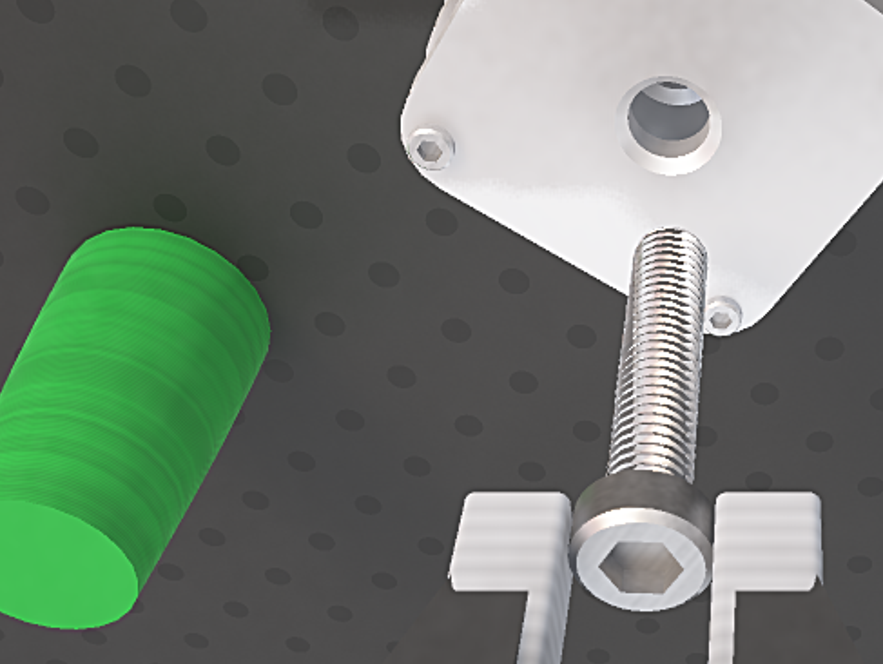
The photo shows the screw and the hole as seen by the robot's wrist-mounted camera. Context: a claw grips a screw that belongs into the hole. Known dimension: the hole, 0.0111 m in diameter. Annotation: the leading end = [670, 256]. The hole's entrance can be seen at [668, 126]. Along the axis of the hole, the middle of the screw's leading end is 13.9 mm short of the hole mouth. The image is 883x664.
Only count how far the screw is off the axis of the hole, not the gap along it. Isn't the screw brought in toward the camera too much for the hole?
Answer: No
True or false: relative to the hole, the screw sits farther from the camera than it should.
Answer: True
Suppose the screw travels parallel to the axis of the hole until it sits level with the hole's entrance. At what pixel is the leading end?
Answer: [676, 199]
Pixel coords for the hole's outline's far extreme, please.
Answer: [664, 163]
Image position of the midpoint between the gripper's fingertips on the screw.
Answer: [645, 521]
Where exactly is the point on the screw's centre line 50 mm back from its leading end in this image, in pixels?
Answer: [645, 521]
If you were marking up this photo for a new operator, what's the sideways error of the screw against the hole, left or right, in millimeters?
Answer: Right, 2.1 mm
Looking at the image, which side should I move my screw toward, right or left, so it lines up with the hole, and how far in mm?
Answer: Left, 2.1 mm
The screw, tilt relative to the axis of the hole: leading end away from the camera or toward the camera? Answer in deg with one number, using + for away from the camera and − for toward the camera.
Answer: 0.0
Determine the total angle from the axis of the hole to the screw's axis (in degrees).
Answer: 0.0°
